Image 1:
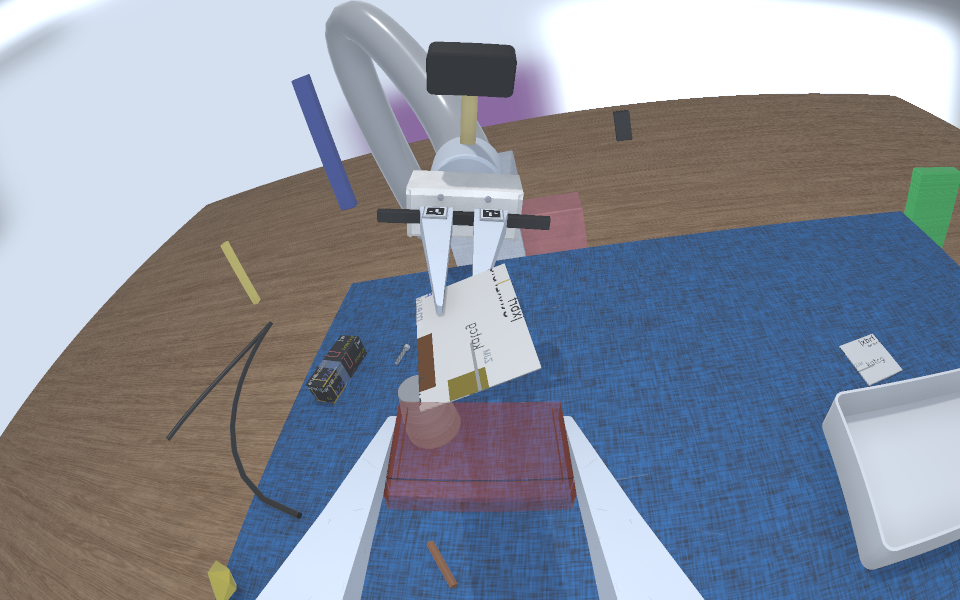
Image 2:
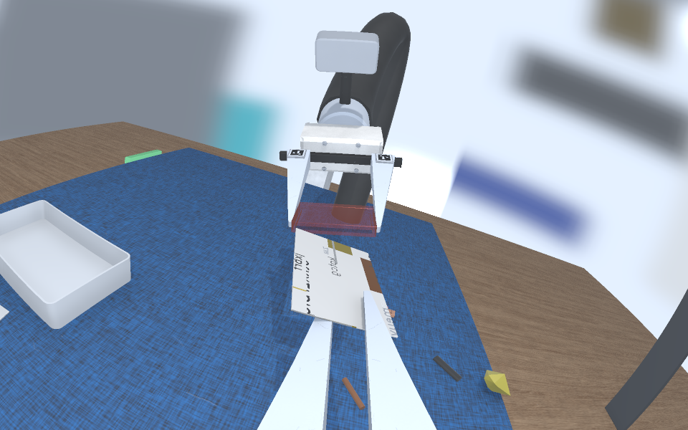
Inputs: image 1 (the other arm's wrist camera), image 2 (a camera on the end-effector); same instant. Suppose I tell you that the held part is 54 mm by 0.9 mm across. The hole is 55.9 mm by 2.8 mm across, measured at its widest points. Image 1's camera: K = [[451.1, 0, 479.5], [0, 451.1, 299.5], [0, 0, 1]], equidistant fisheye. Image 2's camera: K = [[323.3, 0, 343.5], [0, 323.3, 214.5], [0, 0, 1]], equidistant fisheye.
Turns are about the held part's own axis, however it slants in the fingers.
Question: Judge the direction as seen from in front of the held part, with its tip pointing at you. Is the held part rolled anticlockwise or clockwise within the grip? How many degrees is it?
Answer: Anticlockwise, 24 deg
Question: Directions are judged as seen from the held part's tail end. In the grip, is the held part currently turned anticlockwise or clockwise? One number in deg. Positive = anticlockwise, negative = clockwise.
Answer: -24
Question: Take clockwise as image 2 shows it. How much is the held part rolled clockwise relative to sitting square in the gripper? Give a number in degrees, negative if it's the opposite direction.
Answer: 24
